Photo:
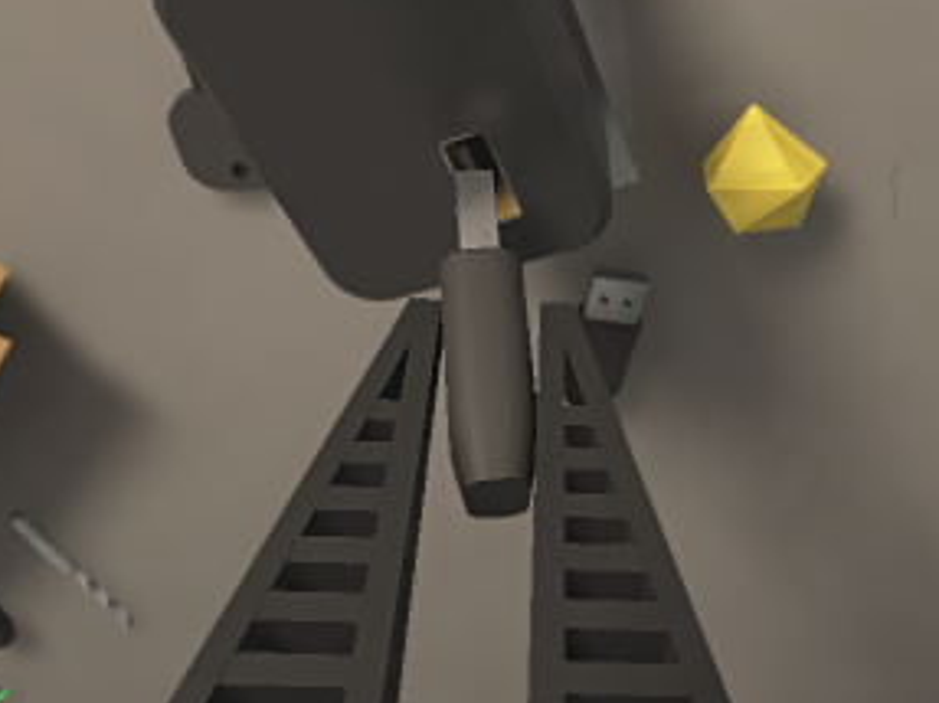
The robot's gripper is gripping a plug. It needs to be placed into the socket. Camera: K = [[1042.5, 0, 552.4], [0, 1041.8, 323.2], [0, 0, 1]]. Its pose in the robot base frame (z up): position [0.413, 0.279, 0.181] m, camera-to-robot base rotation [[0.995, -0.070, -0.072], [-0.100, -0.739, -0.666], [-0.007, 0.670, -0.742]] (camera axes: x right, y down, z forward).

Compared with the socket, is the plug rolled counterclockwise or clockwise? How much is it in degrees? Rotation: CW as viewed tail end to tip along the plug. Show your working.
Across its tip, its midline runs from (456, 201) to (493, 199)
Matched to the socket, that would run from (458, 205) to (492, 195)
So it's rolled about 22° clockwise
Answer: 22 deg clockwise
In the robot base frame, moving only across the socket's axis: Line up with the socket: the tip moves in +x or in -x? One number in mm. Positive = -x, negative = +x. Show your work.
Move right ≈ 0.6 mm, along [0.97, -0.23, 0.00]
Move away from the camera ≈ -0.5 mm, along [-0.23, -0.97, 0.00]
x: 0.6 × 0.97 + -0.5 × -0.23 = 0.7 mm
Answer: -0.7
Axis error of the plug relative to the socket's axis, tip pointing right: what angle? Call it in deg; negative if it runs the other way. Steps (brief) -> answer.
Tip at (475, 200)
30 mm back along its center line: (492, 421)
If it were straight, that would be at (456, 374)
The difference has a component of 41.5 px right
At about 9.64 px/mm, that's 41.5 / 9.64 = 4.3 mm
Its tail end leans asin(4.3 / 30) = 8° that way, so its tip points left
Answer: -8
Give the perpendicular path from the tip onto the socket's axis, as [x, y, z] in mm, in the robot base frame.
[0.7, 0.3, 0.0]
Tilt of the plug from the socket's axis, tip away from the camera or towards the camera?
towards
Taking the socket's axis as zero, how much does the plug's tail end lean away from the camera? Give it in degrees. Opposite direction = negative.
16
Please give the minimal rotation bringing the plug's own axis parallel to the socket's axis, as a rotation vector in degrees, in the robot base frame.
[-17, -4, 0]
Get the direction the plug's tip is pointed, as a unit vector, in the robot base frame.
[-0.08, 0.30, -0.95]
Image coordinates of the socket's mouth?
(482, 180)
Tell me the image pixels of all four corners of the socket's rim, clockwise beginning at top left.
(441, 144), (481, 132), (520, 213), (482, 224)
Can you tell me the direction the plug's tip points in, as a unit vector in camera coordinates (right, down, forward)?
[-0.10, -0.85, 0.51]
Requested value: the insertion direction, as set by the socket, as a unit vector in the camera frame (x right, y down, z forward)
[0.01, -0.67, 0.74]
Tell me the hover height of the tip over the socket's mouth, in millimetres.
3.9
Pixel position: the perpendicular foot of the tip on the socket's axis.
(480, 198)
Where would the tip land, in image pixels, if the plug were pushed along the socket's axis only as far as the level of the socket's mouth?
(476, 182)
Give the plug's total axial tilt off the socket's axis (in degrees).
18
